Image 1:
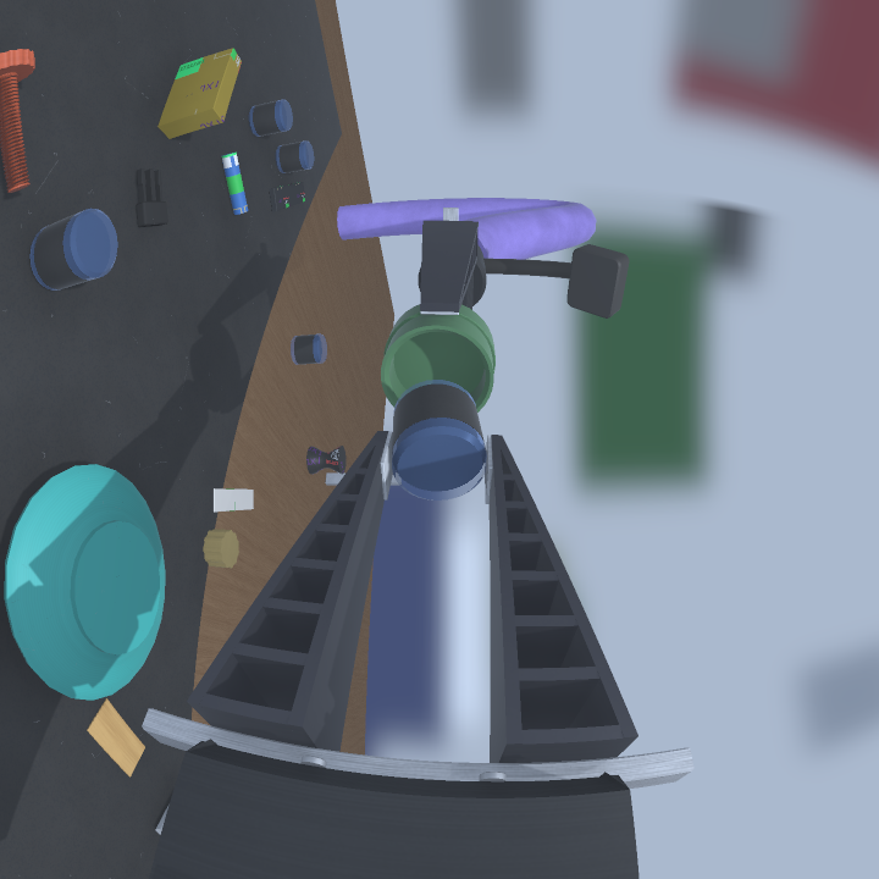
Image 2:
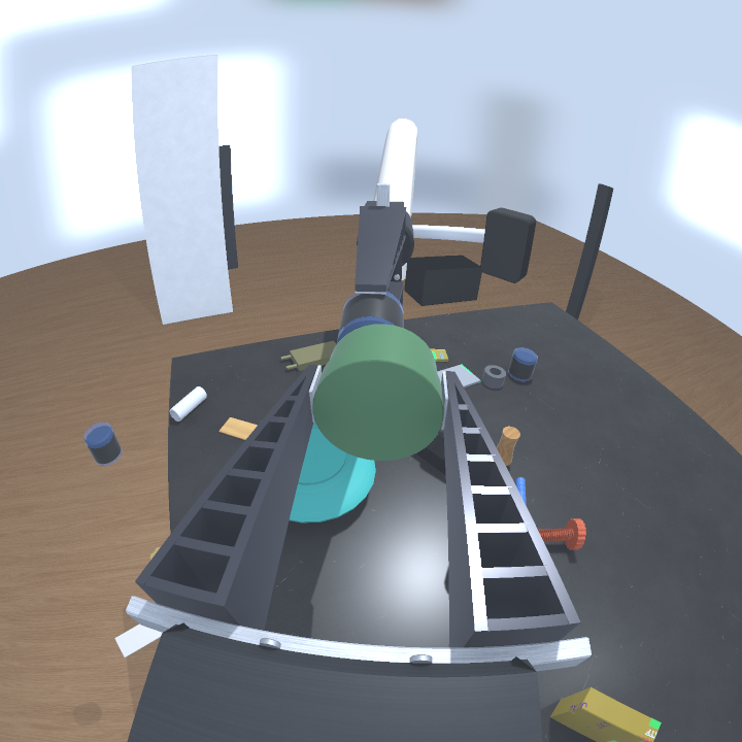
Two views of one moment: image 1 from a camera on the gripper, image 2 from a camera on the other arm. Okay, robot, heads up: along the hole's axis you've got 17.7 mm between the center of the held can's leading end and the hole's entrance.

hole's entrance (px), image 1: (436, 378)
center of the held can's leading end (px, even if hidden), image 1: (435, 413)
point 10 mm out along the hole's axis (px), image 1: (435, 389)
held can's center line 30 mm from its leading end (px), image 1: (439, 458)
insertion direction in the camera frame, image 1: [0.05, -0.58, 0.81]
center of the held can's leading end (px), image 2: (370, 351)
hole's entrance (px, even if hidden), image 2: (382, 372)
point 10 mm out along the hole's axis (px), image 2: (383, 360)
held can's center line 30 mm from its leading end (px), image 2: (372, 318)
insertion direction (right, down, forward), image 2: [-0.08, 0.58, -0.81]
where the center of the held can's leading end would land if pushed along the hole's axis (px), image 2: (366, 370)
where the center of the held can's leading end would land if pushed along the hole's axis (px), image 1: (437, 393)
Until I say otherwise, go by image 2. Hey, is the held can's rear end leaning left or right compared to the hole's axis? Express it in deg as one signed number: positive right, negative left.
-3.2
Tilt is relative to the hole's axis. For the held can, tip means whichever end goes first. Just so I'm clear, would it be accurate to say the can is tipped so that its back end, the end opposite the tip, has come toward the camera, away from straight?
Yes
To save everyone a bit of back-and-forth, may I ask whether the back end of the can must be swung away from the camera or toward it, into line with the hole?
Away
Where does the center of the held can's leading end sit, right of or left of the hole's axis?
left
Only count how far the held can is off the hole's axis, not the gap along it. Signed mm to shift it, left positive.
-7.3 mm
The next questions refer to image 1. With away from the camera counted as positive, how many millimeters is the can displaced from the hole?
7.2 mm
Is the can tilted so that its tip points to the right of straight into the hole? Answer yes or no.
no
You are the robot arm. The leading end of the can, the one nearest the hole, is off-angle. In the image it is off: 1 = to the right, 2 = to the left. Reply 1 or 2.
2
